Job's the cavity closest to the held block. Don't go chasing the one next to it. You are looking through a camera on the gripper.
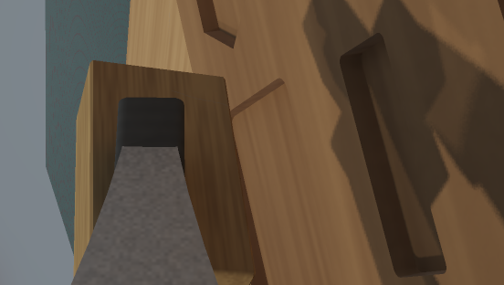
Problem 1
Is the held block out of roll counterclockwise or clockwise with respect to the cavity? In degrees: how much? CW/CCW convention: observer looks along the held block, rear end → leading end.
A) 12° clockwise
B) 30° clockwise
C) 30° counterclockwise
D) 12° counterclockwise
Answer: C
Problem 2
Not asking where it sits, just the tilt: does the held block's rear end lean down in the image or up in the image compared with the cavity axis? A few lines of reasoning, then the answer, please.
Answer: Leading end at x=226, y=194
20 mm back along its center line: x=91, y=180
If it were straight, that would be at x=94, y=219
The difference has a component of 38.7 px up in the image
At about 7.15 px/mm, that's 38.7 / 7.15 = 5.4 mm
Its rear end leans asin(5.4 / 20) = 16° that way, so its leading end points down in the image
Answer: Up
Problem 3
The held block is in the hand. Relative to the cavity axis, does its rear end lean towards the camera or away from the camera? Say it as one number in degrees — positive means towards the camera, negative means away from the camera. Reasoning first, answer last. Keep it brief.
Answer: If it were straight, the held block would be seen about 70° from end-on
It's seen about 73° from end-on
Its rear end leans 73 - 70 = 3° away from the camera, so its leading end points towards the camera
Answer: -3
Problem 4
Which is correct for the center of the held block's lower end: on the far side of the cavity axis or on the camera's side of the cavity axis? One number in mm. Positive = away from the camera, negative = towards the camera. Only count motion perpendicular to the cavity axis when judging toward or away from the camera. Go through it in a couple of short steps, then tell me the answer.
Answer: Leading end at x=226, y=194, cavity at x=388, y=156
Gap along the axis ≈ 28.7 mm
Pushed straight in, it lands at x=394, y=161
Its miss has a component of 4.9 px towards the camera
Scale that way ≈ 3.35 px/mm
Offset = 4.9 / 3.35 = 1.5 mm
Answer: -1.5
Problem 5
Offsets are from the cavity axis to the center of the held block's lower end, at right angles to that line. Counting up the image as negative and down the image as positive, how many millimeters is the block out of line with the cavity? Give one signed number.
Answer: +1.0 mm
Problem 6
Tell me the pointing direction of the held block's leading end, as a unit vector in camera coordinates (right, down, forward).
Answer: [0.97, 0.13, 0.20]
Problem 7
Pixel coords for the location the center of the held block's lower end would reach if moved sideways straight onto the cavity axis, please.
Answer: x=221, y=188
